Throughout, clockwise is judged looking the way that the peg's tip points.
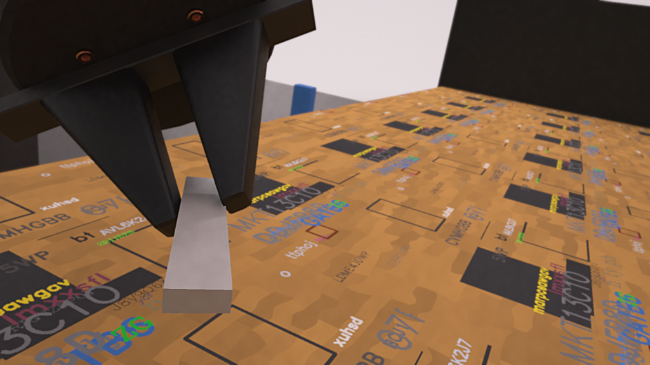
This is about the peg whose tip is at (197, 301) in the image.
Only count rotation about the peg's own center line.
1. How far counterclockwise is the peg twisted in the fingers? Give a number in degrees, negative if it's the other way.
28
